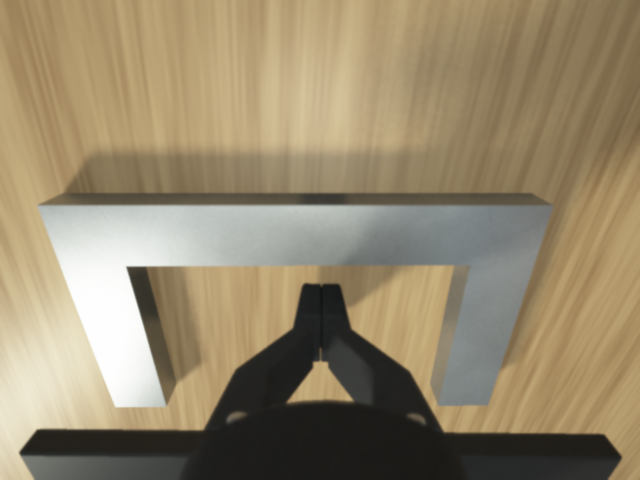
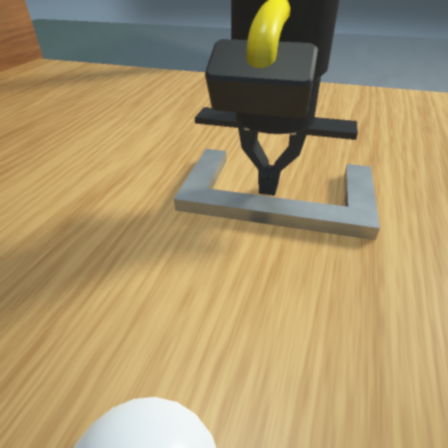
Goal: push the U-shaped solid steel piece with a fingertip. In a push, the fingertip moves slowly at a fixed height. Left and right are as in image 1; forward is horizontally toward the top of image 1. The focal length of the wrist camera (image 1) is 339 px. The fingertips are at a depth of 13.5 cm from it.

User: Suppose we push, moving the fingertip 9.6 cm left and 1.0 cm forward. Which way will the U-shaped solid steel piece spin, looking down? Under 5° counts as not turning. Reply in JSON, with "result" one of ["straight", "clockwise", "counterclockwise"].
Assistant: {"result": "straight"}
